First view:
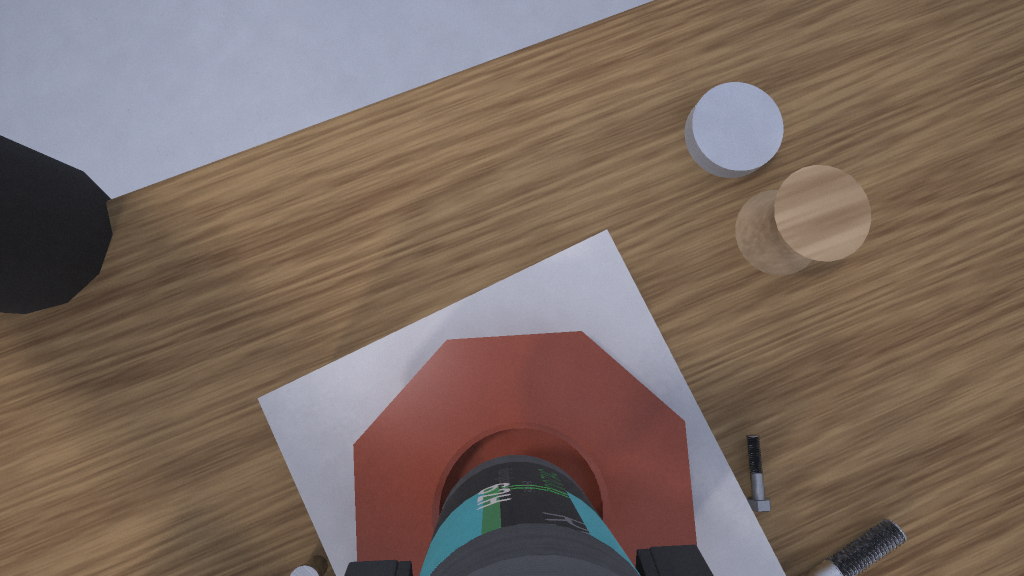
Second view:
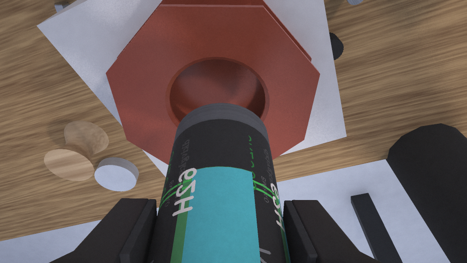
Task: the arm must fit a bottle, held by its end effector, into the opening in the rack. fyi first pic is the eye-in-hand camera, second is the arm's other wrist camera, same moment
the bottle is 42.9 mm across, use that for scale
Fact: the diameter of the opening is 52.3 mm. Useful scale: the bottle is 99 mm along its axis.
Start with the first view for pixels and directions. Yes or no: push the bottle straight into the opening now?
Yes. It's lined up and straight, so guide it straight in.
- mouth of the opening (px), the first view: [521, 513]
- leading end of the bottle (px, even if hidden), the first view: [516, 534]
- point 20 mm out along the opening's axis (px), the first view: [525, 531]
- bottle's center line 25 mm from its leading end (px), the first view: [520, 566]
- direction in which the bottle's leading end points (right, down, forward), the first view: [-0.03, 0.12, 0.99]
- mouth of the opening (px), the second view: [217, 105]
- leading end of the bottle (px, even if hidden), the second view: [222, 138]
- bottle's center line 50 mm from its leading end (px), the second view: [220, 238]
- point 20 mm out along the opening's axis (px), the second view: [216, 129]
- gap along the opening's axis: 25.6 mm
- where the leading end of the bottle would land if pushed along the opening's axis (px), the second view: [222, 107]
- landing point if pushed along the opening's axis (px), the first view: [512, 510]
